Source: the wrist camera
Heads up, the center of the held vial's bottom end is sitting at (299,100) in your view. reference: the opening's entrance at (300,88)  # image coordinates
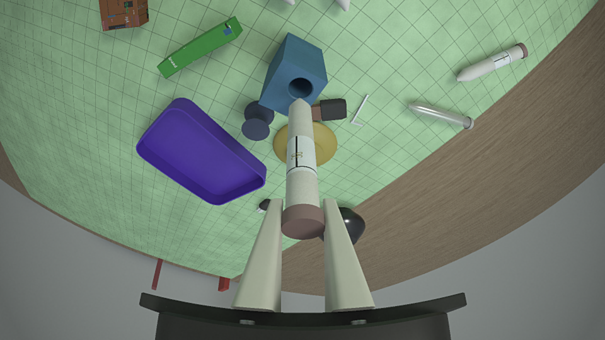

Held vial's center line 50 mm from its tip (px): (300,141)
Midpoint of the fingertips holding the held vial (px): (303,200)
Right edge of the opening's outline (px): (312,89)
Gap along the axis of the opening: 2.9 mm
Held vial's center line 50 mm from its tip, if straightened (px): (298,144)
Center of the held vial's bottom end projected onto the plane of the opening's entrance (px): (299,98)
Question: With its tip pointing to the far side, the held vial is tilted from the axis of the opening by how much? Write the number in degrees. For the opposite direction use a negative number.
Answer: 3
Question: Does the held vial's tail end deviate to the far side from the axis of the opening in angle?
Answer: No
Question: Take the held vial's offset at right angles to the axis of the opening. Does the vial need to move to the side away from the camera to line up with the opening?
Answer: No
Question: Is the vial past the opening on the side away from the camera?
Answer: Yes
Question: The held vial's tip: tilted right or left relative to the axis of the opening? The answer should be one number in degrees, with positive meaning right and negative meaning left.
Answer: -1
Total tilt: 3°
